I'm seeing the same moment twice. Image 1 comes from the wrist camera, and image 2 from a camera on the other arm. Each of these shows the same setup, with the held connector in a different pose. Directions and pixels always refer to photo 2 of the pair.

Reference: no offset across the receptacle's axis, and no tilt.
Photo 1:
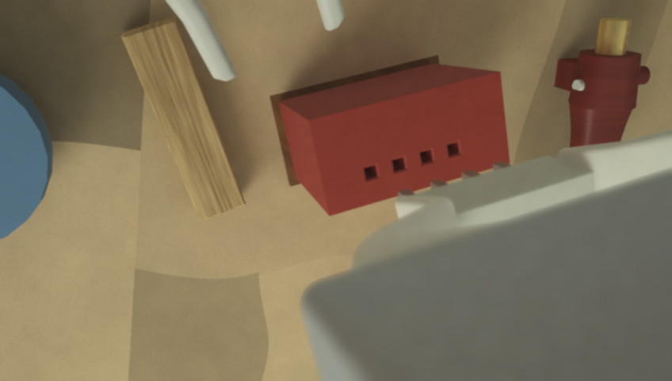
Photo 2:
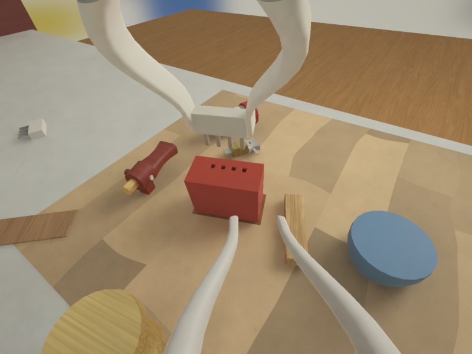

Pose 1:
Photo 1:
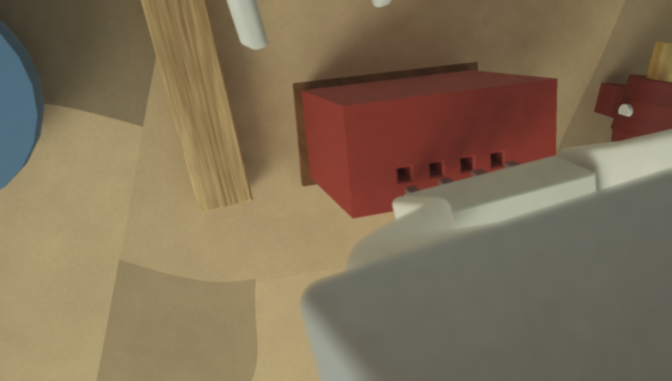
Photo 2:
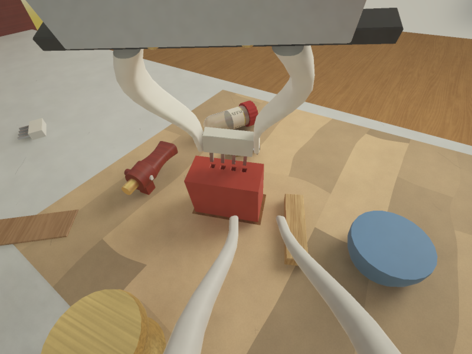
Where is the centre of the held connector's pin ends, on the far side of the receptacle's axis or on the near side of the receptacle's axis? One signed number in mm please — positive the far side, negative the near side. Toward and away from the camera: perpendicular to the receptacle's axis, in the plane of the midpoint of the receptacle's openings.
2

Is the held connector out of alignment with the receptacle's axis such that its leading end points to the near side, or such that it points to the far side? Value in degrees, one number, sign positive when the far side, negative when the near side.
1

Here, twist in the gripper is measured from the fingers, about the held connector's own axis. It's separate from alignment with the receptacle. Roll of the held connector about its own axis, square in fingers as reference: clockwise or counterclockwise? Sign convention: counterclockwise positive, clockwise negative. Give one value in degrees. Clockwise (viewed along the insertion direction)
0

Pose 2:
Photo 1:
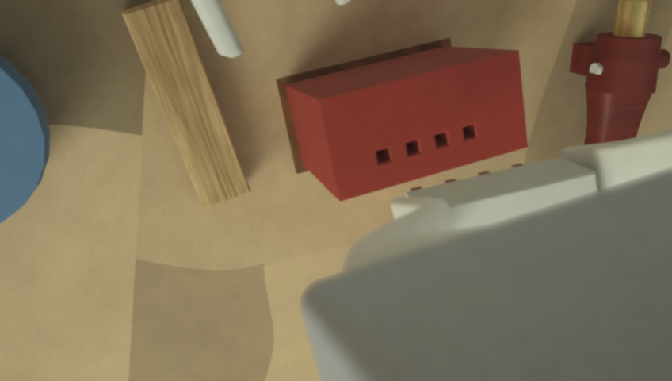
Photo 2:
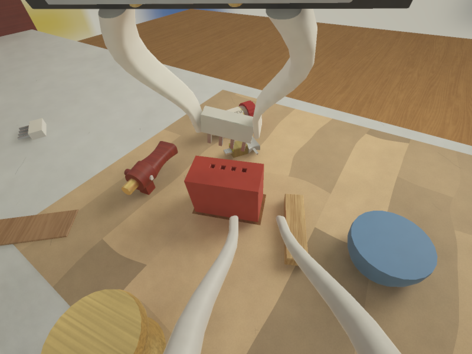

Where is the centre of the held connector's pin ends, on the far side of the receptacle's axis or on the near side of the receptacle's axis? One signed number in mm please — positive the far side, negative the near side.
6

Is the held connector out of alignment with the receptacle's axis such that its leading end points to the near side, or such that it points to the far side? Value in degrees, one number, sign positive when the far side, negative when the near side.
7

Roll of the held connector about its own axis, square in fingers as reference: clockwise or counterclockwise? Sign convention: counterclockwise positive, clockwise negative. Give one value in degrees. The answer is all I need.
0
